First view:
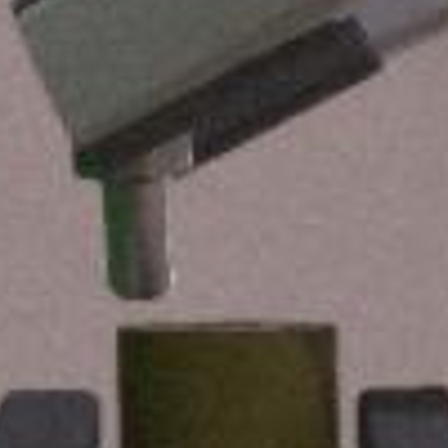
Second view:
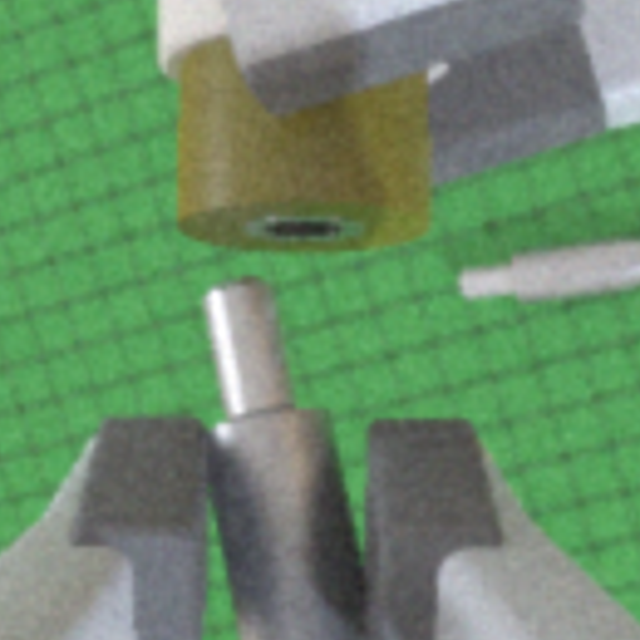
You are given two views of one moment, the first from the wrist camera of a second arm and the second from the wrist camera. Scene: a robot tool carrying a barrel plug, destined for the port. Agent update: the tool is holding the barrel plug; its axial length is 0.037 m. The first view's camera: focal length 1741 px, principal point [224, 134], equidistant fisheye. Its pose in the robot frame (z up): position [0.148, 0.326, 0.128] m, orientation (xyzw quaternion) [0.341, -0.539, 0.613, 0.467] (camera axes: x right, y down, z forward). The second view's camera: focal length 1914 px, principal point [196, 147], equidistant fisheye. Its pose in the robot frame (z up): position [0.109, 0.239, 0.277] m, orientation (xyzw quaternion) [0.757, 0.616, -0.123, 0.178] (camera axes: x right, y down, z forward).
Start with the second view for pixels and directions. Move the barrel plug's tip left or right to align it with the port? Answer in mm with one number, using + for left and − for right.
-5.0
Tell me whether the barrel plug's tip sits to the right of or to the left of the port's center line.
Left
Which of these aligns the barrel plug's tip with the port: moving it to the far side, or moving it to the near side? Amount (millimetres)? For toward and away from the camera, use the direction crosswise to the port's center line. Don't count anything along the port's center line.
Near side, 8.8 mm
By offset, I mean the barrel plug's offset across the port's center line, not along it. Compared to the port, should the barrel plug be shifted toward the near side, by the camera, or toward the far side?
Toward the near side, 8.8 mm.
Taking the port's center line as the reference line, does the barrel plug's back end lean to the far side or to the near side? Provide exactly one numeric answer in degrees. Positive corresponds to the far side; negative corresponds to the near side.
0
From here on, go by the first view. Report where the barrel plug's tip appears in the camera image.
[141, 295]
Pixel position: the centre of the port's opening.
[227, 326]
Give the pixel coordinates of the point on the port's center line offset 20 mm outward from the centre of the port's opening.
[225, 84]
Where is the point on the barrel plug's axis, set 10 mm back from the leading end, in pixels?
[133, 182]
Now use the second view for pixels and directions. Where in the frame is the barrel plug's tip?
[236, 282]
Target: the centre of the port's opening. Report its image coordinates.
[303, 228]
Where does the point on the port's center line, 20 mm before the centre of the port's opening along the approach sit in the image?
[301, 506]
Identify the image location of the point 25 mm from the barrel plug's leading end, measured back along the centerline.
[301, 604]
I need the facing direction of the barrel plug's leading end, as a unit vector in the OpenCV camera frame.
[-0.19, -0.95, 0.25]
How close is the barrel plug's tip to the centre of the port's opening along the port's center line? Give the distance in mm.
2.4 mm
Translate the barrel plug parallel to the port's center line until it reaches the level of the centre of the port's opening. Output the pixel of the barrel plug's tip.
[236, 251]
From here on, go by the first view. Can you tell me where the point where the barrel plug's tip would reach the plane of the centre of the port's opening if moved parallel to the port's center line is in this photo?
[141, 323]
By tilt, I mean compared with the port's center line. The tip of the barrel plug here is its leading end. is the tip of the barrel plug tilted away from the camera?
yes
